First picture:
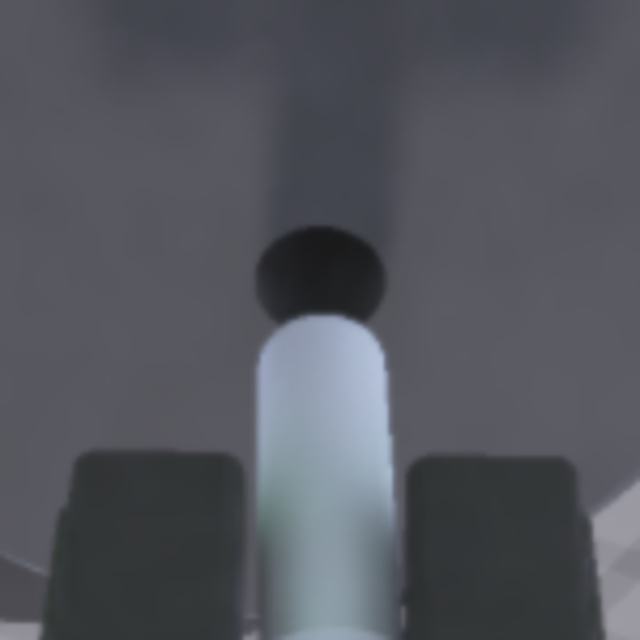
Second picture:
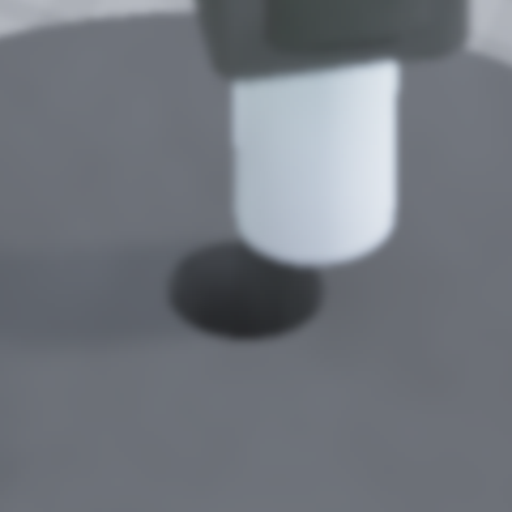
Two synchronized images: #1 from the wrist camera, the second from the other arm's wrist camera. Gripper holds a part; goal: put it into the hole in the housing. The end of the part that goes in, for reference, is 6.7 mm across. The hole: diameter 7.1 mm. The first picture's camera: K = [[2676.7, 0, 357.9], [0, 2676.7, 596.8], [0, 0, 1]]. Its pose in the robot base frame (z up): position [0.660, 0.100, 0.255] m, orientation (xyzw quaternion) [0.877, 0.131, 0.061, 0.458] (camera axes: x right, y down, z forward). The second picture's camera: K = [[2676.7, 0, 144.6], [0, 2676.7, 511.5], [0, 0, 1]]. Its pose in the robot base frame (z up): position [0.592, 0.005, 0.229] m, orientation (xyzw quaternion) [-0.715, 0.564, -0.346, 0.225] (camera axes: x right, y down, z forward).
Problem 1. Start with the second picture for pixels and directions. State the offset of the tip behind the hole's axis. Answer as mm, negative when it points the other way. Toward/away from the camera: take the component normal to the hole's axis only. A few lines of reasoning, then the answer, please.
The second picture: tip at [314, 215], hole at [245, 289]
The first picture: tip at [321, 368], hole at [320, 282]
Let g be the gap along the axis, d the offset away from the second picture's camera, and s the offset to the right in the second picture
s ≈ 2.9 mm
In the second picture it looks 3.3 mm out along the axis: 0.77 g + 0.63 d - 0.01 s = 3.3
In the first picture it looks 0.2 mm across the axis (right is positive): 0.98 d - 0.2 s = 0.2
Solving: g = 3.7 mm, d = 0.8 mm
=> 0.8
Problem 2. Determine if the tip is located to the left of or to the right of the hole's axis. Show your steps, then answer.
Tip at [314, 215], hole at [245, 289]
Gap along the axis ≈ 3.7 mm
Pushed straight in, it lands at [311, 281]
Its miss has a component of 65.2 px to the right
Scale that way ≈ 22.42 px/mm
Offset = 65.2 / 22.42 = 2.9 mm
=> Right
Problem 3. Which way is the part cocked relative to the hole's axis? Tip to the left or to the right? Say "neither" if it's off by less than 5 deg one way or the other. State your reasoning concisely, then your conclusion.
Tip at [314, 215]
10 mm back along its center line: [313, 20]
If it were straight, that would be at [323, 22]
The difference has a component of 10.5 px to the left
At about 24.32 px/mm, that's 10.5 / 24.32 = 0.4 mm
Its tail end leans asin(0.4 / 10) = 2° that way, so its tip points to the right
=> neither
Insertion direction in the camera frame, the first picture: [0.00, -0.65, 0.76]
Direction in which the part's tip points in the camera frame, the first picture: [-0.03, -0.62, 0.78]
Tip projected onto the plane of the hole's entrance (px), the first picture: [322, 328]
